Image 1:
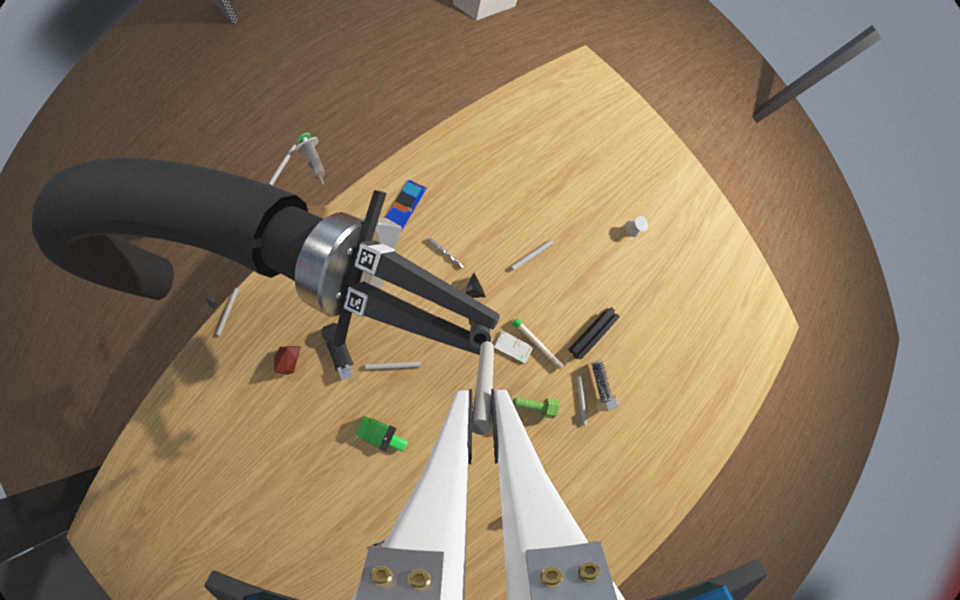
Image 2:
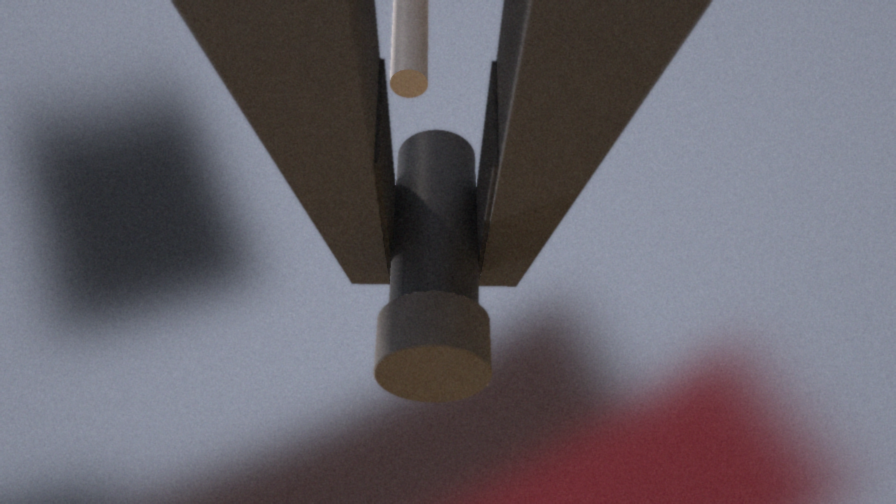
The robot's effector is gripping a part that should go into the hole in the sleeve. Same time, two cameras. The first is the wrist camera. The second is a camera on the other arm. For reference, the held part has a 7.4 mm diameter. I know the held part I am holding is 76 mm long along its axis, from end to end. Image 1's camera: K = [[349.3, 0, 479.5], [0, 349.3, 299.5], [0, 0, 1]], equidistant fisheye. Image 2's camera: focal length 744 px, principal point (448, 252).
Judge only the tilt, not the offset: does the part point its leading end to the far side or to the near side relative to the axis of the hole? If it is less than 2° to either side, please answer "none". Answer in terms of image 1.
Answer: Far side
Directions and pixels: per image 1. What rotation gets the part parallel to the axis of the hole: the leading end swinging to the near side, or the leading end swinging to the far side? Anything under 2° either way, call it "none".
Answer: Near side
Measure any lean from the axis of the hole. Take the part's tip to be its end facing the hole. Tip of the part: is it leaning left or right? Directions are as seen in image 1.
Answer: Right.
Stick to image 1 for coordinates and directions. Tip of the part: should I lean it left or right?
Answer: Left.
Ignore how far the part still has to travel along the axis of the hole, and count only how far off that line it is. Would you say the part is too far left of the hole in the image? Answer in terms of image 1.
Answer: No
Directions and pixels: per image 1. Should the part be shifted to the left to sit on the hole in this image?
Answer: Yes
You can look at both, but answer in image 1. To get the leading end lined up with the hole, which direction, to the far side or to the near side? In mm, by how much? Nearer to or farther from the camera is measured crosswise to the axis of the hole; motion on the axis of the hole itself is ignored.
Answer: 4.4 mm to the far side
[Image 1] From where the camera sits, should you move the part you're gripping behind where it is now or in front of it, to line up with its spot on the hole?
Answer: Behind
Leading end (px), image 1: (487, 347)
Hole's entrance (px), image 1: (480, 339)
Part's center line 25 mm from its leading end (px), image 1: (485, 367)
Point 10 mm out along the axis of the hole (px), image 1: (480, 346)
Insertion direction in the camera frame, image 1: [-0.01, -0.30, 0.95]
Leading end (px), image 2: (408, 83)
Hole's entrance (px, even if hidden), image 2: (436, 158)
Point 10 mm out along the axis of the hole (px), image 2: (437, 119)
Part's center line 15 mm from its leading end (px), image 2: (410, 32)
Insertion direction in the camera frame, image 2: [0.00, 0.79, -0.61]
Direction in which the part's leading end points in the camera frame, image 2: [0.01, 0.83, -0.56]
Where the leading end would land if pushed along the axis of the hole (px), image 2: (404, 165)
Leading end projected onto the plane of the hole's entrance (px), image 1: (486, 332)
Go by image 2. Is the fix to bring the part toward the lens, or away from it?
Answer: Toward the lens, 2.0 mm.
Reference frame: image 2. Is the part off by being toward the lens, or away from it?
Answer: Away from the lens, 2.0 mm.
